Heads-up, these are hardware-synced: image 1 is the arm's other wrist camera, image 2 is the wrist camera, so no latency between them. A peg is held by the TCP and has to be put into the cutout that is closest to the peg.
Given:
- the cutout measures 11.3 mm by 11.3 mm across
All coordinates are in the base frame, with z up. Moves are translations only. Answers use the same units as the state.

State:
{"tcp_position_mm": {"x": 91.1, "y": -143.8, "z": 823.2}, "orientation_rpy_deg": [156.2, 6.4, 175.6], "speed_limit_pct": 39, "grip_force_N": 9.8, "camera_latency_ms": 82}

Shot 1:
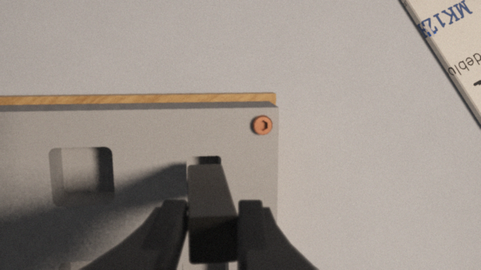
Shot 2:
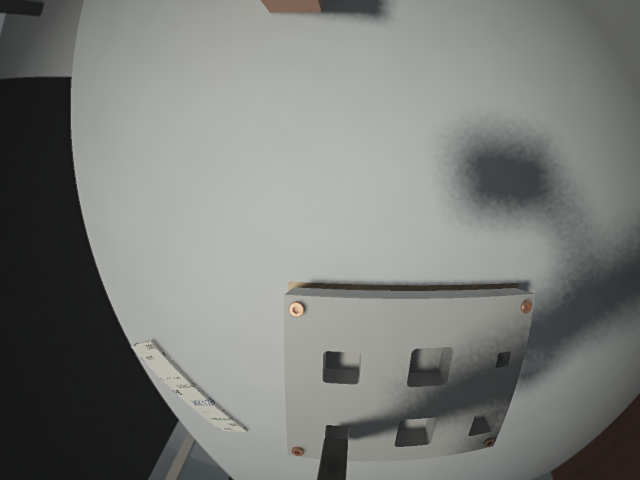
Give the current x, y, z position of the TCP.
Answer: {"x": 91.1, "y": -143.8, "z": 823.2}
